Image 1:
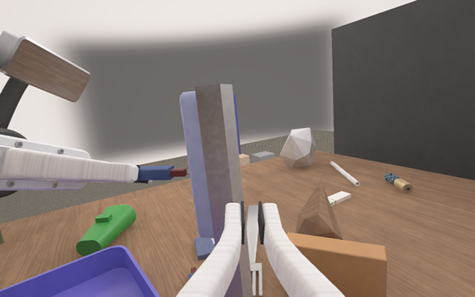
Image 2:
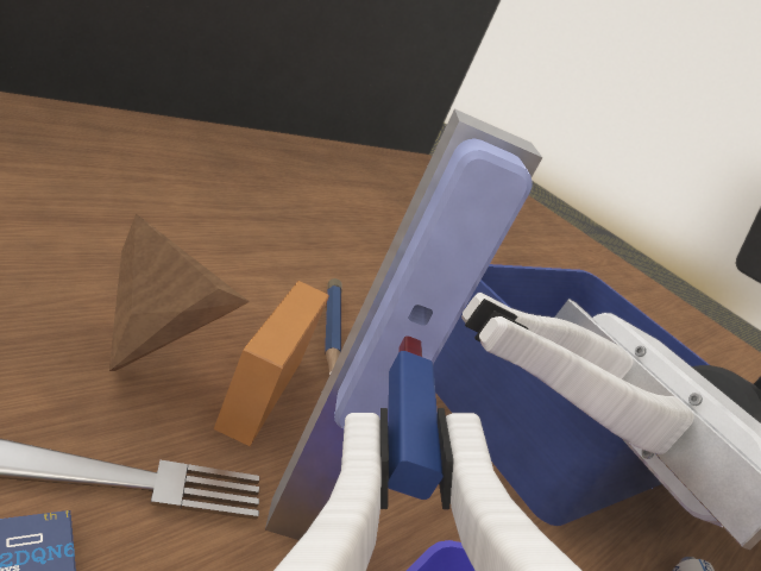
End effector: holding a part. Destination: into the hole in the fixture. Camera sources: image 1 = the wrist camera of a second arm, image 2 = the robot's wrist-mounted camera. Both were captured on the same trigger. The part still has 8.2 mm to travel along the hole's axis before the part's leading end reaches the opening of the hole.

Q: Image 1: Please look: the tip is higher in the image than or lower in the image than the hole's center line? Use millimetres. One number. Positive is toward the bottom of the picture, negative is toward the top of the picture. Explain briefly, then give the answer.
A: Tip at x=185, y=172, hole at x=195, y=165
Gap along the axis ≈ 8.2 mm
Pushed straight in, it lands at x=196, y=172
Its miss has a component of 6.7 px toward the bottom of the picture
Scale that way ≈ 1.55 px/mm
Offset = 6.7 / 1.55 = 4.3 mm
=> 4.3
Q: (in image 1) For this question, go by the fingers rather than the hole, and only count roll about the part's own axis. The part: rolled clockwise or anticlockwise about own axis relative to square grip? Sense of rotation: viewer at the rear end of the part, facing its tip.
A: clockwise
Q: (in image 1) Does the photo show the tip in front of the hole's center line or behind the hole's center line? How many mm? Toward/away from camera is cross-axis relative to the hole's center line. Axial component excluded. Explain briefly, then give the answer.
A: Image 1: tip at x=185, y=172, hole at x=195, y=165
Image 2: tip at x=410, y=344, hole at x=420, y=315
Let g be the gap along the axis, d the offset away from image 1's camera, and s the offset downward in image 1
s ≈ 4.3 mm
In image 1 it looks 6.4 mm out along the axis: 0.91 g - 0.42 d + 0.01 s = 6.4
In image 2 it looks -3.2 mm across the axis (right is positive): -0.98 d - 0.19 s = -3.2
Solving: g = 8.1 mm, d = 2.4 mm
=> 2.4 mm behind
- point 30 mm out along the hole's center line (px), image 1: x=154, y=166
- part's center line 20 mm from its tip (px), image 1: x=158, y=173
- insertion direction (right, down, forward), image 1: [0.96, -0.04, -0.27]
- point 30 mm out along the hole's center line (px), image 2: x=425, y=384
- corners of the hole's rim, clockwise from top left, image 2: x=415, y=303, x=434, y=310, x=425, y=326, x=407, y=319
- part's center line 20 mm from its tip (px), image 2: x=411, y=393
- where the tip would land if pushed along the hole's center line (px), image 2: x=409, y=327
